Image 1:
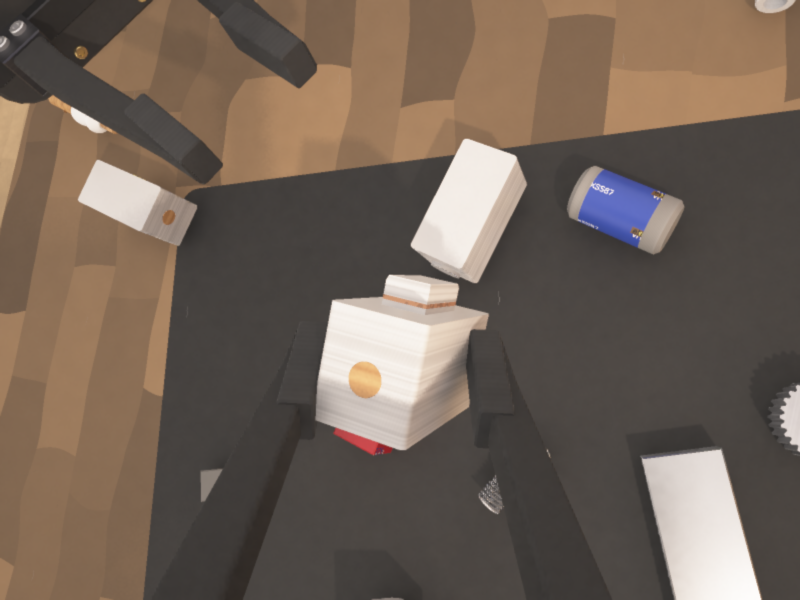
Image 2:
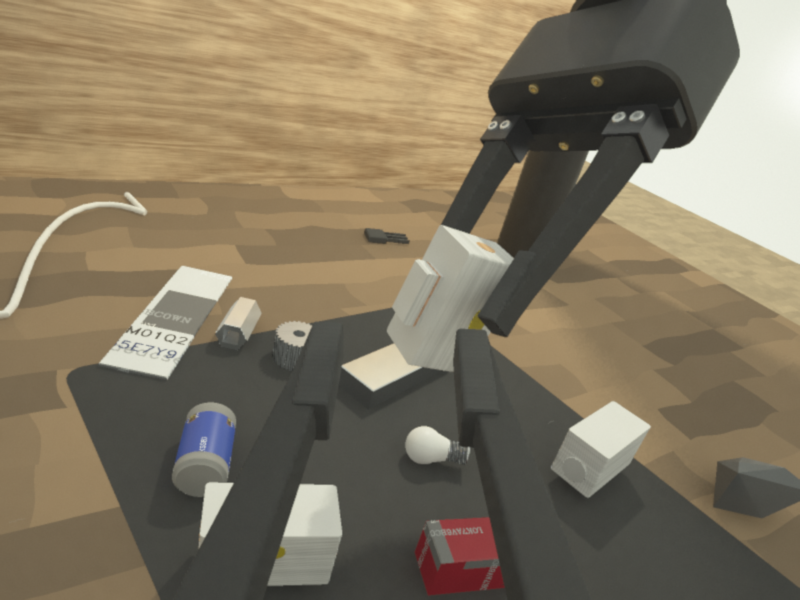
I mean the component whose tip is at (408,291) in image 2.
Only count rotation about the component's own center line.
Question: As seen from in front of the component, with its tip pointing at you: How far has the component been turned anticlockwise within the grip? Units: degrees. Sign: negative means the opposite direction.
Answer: -23
